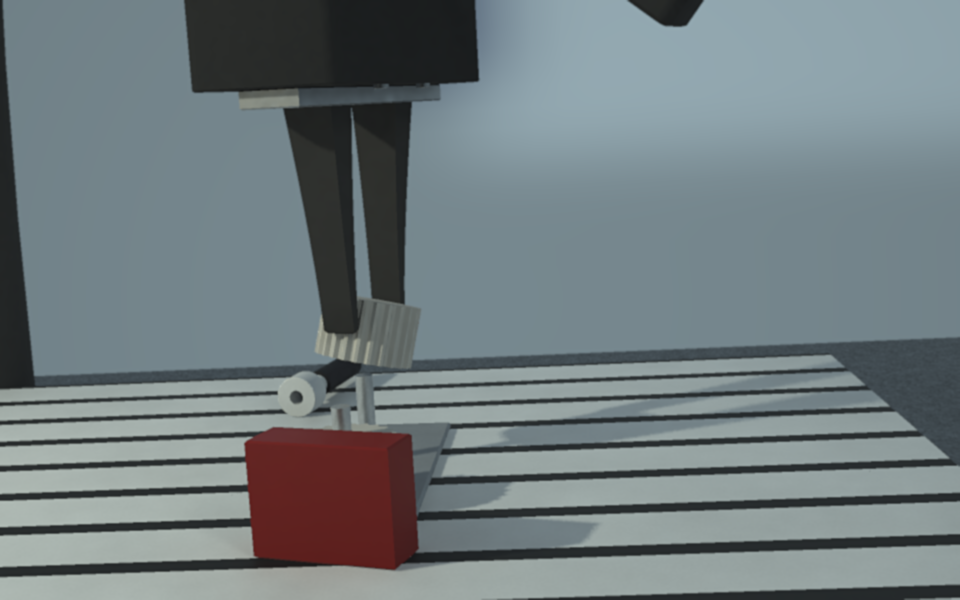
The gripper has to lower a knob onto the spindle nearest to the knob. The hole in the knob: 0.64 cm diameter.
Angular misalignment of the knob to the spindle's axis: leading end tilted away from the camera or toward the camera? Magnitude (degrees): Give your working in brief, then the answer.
If it were straight, the knob would be seen about 78° from end-on
It's seen about 85° from end-on
Its top leans 85 - 78 = 7° away from the camera, so its leading end points toward the camera
Final answer: 7° toward
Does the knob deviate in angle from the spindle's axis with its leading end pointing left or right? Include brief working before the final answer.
Leading end at (363, 359)
20 mm back along its center line: (373, 302)
If it were straight, that would be at (359, 302)
The difference has a component of 13.8 px right
At about 2.9 px/mm, that's 13.8 / 2.9 = 4.8 mm
Its top leans asin(4.8 / 20) = 14° that way, so its leading end points left
Final answer: Left
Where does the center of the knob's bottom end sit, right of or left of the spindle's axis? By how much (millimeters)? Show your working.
Leading end at (363, 359), spindle at (363, 374)
Gap along the axis ≈ 5.5 mm
Pushed straight on, it lands at (364, 374)
Its miss has a component of 0.3 px right
Scale that way ≈ 2.88 px/mm
Offset = 0.3 / 2.88 = 0.1 mm
Final answer: 0.1 mm right
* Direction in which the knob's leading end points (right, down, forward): [-0.17, 0.98, 0.02]
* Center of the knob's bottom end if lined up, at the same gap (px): (362, 359)
